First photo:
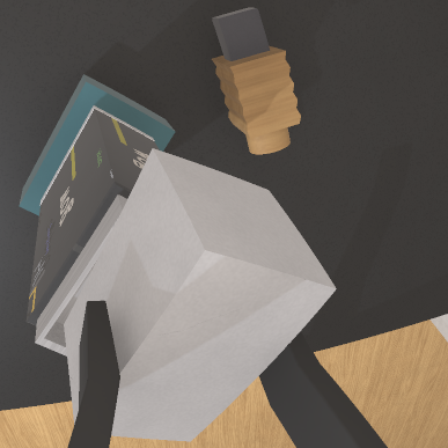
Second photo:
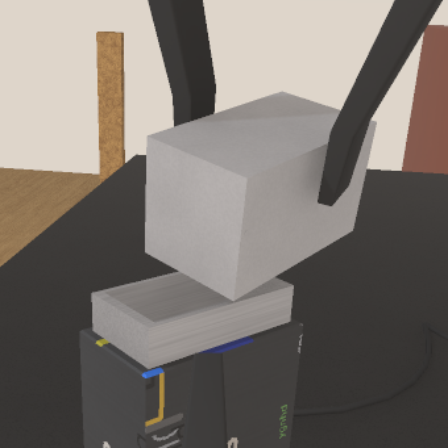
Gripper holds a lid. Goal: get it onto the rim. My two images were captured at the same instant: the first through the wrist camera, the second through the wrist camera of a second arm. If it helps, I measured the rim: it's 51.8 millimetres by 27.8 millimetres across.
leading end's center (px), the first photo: (161, 261)
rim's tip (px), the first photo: (115, 302)
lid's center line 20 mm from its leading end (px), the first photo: (181, 318)
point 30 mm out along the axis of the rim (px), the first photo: (124, 372)
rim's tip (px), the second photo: (195, 289)
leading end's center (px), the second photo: (252, 241)
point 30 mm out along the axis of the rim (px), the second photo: (199, 185)
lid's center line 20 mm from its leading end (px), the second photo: (260, 179)
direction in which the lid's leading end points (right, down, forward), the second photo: [-0.05, 0.80, 0.60]
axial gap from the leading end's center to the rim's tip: 10.0 mm
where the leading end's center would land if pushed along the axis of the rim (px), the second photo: (250, 272)
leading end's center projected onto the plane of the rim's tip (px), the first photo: (155, 242)
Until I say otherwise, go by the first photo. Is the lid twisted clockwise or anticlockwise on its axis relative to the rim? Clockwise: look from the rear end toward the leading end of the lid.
anticlockwise
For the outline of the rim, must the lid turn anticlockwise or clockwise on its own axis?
clockwise
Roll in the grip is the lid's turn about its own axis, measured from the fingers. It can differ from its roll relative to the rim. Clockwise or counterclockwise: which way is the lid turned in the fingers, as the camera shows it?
clockwise
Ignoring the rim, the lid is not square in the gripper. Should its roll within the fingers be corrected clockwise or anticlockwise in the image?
Anticlockwise
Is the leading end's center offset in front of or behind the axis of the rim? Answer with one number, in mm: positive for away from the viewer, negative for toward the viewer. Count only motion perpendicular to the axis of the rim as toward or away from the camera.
-16.7
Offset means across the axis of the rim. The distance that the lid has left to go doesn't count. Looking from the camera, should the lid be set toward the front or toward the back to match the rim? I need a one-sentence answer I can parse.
It should be set toward the back.
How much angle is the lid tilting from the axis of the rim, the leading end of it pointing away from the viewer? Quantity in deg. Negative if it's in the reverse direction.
-11
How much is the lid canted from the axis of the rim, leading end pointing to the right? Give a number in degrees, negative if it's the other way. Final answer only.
-3
